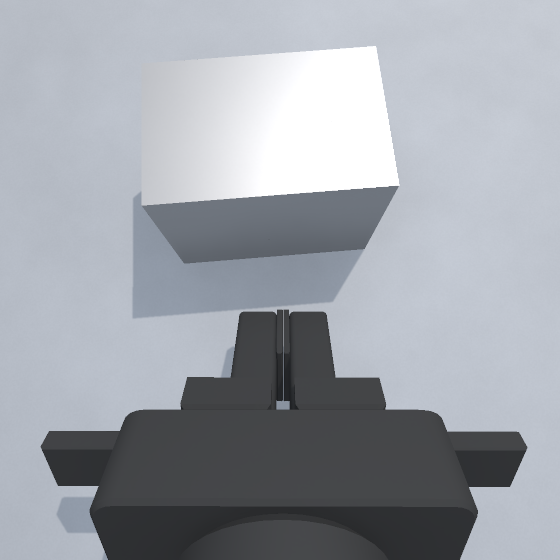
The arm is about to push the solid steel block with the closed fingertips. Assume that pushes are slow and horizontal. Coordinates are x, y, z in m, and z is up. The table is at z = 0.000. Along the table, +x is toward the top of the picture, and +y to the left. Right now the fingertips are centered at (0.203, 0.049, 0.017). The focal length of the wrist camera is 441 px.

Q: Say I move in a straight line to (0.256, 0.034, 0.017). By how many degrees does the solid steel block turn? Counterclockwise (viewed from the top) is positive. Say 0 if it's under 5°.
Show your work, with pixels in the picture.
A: The push goes from (283, 333) to (318, 204).
In the picture, it goes mostly up.
The center of mass is at (267, 168). Projected to the push's height, it's at (268, 184).
The push's line passes right of the center of mass.
Pushing up, right of the center of mass, turns it counterclockwise.
Answer: 14

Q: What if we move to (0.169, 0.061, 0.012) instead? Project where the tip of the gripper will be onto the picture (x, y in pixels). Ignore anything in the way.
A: (249, 425)

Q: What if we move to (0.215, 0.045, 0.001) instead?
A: (291, 309)

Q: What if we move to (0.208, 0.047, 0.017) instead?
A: (287, 319)

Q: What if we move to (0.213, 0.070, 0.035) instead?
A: (223, 297)
